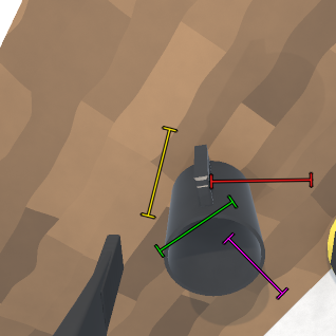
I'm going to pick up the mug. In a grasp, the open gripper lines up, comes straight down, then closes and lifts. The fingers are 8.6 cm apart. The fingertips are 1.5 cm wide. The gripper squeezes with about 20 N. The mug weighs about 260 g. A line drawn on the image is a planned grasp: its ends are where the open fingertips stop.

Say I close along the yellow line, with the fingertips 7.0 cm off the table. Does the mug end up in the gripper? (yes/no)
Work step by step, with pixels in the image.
Open fingertips: (148, 215) and (169, 129)
Way in: clear.
Between the pads: nothing. They close 1.3 cm to the side of it.
Answer: no
